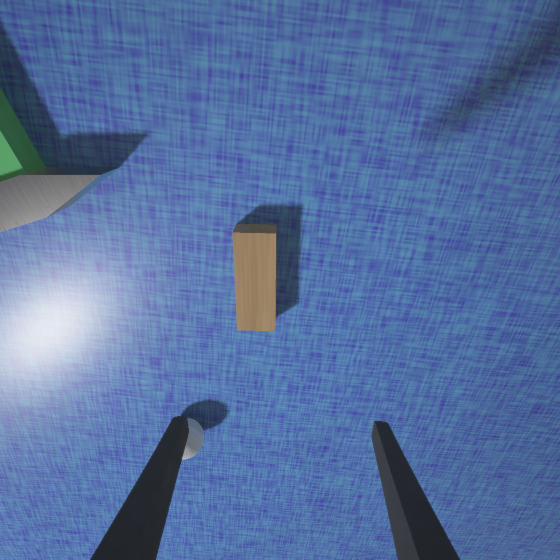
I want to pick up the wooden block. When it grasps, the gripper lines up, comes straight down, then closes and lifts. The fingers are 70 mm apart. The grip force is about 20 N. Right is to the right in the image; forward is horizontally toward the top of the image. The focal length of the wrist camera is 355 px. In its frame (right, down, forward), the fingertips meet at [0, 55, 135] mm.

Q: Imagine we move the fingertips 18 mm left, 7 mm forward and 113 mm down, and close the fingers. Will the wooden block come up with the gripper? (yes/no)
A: yes

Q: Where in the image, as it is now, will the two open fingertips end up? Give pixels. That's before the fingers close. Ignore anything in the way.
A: [202, 276] and [309, 279]

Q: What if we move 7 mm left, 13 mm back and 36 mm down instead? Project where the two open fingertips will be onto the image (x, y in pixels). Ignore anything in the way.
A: [195, 382] and [338, 385]

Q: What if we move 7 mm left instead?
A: [169, 423] and [353, 427]

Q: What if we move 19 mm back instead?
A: [193, 457] and [367, 462]

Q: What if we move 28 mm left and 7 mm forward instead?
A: [112, 409] and [300, 413]
